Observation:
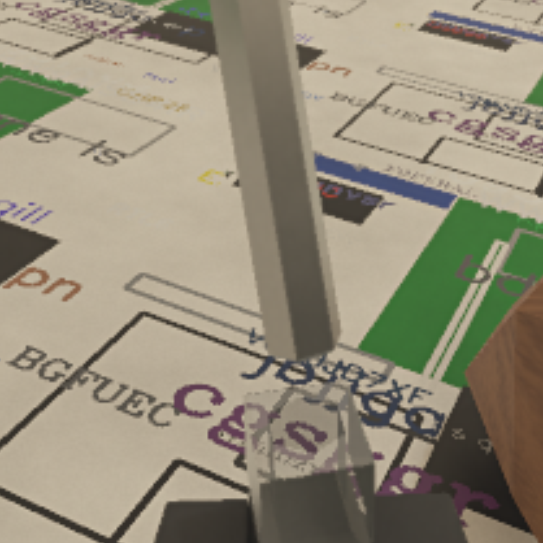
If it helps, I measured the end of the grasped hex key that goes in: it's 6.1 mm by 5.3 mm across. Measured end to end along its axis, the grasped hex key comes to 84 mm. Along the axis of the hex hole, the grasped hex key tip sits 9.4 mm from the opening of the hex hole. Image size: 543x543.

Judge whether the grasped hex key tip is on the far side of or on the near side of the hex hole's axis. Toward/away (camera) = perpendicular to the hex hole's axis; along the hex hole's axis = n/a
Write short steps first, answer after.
Tip at (305, 347), hex hole at (306, 423)
Gap along the axis ≈ 9.4 mm
Pushed straight in, it lands at (308, 447)
Its miss has a component of 23.9 px to the near side
Scale that way ≈ 8.78 px/mm
Offset = 23.9 / 8.78 = 2.7 mm
Final answer: near side

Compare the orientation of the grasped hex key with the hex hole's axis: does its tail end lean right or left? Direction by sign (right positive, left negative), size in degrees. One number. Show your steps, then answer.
Tip at (305, 347)
20 mm back along its center line: (264, 92)
If it were straight, that would be at (298, 108)
The difference has a component of 35.1 px left
At about 13.64 px/mm, that's 35.1 / 13.64 = 2.6 mm
Its tail end leans asin(2.6 / 20) = 7° that way, so its tip points right
Final answer: -7

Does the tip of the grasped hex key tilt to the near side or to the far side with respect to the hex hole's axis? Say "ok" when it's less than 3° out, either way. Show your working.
If it were straight, the grasped hex key would be seen about 54° from end-on
It's seen about 67° from end-on
Its tail end leans 67 - 54 = 13° to the far side, so its tip points to the near side
Final answer: near side

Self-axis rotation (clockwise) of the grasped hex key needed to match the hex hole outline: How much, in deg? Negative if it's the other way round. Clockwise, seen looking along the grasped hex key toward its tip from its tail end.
-21

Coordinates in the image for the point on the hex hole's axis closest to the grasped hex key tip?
(303, 325)
